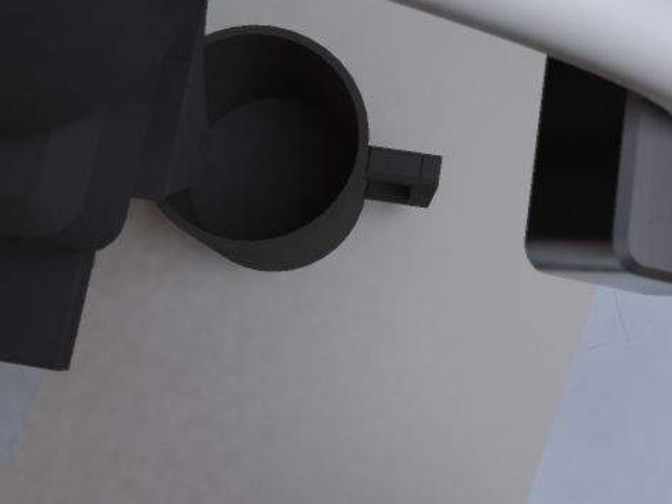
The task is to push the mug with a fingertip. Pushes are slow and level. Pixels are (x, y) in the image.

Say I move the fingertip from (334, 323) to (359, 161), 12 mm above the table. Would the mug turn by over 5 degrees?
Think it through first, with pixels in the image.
In the image, it goes mostly up.
The center of mass is at (281, 166). Projected to the push's height, it's at (286, 177).
The push's line passes right of the center of mass.
Pushing up, right of the center of mass, turns it counterclockwise.
Answer: Yes
